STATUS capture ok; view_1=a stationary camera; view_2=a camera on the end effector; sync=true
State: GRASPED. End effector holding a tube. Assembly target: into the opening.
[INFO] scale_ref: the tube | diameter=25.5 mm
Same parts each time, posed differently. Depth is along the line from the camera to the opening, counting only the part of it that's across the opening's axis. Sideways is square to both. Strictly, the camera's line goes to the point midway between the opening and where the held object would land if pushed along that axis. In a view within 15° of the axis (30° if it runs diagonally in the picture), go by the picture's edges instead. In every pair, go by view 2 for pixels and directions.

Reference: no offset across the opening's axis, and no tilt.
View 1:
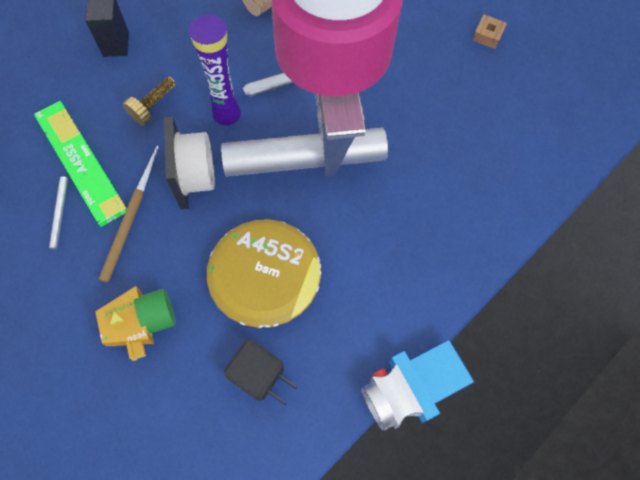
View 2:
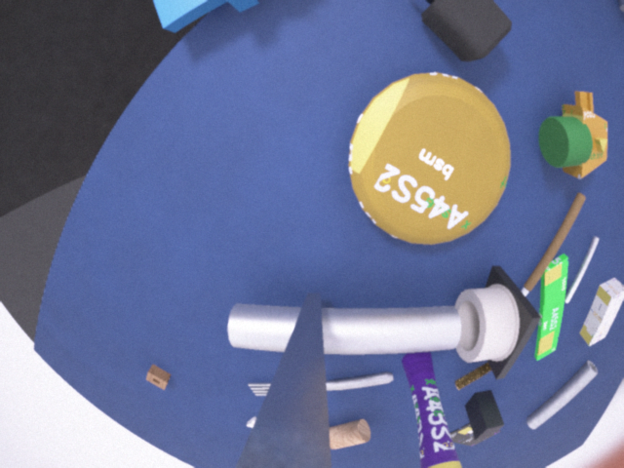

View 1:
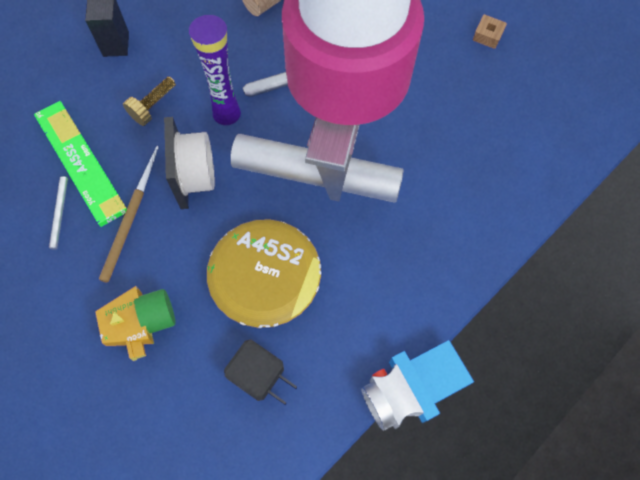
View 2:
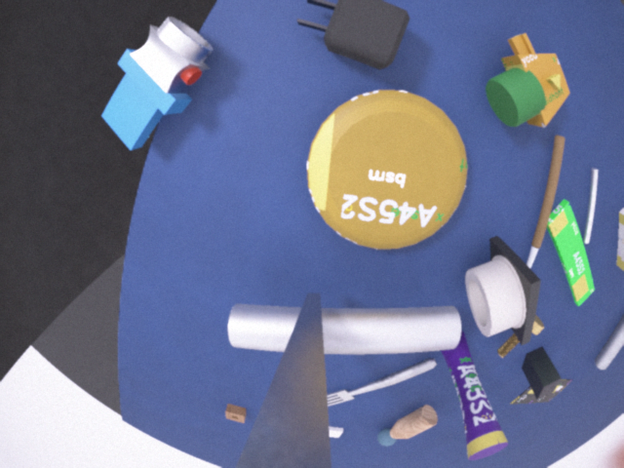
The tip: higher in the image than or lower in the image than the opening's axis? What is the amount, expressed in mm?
Lower, 8.5 mm
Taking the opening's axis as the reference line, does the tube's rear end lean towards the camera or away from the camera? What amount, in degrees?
Towards, 16 degrees
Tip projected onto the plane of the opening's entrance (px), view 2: [484, 315]

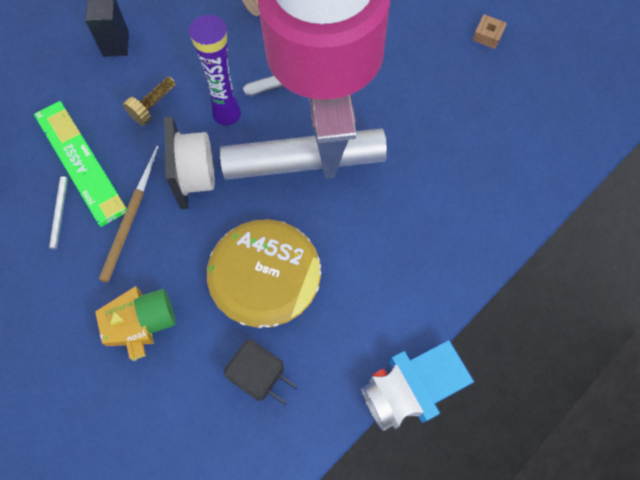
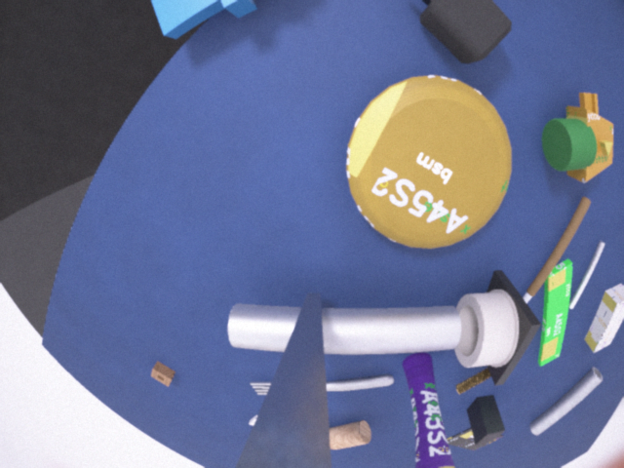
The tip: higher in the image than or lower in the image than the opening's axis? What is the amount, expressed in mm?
Higher, 2.7 mm
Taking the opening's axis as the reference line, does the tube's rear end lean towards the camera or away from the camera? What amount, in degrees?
Towards, 2 degrees
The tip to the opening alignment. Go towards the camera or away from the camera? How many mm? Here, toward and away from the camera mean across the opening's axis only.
Towards, 0.7 mm
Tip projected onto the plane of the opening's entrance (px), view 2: [466, 326]
